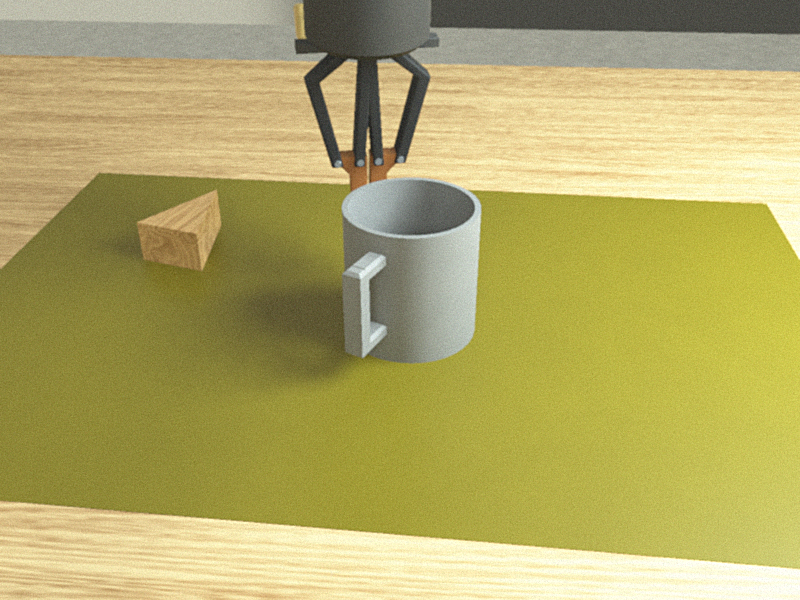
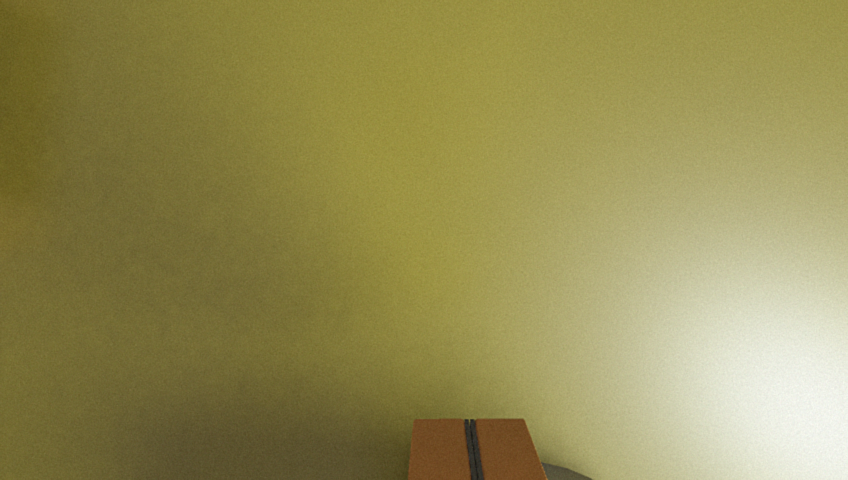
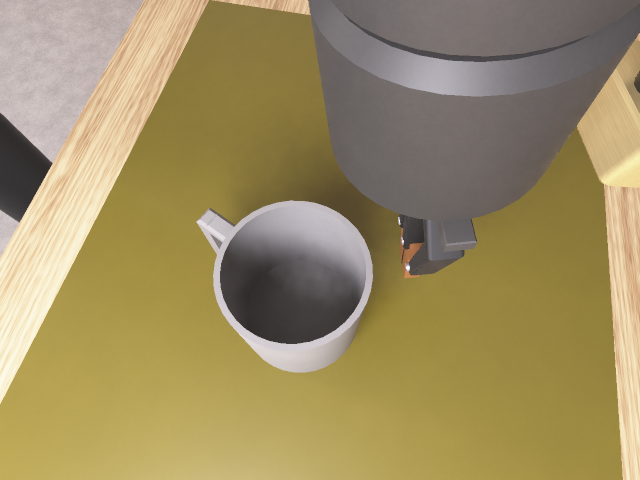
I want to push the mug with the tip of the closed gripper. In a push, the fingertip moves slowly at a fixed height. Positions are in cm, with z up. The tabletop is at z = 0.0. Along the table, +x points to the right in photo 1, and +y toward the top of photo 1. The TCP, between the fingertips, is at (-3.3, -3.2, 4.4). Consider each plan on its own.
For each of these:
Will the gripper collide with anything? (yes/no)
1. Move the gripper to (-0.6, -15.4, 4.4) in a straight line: yes
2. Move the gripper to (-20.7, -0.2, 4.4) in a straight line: no
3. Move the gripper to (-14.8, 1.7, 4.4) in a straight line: no
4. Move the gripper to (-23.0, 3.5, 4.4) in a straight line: no
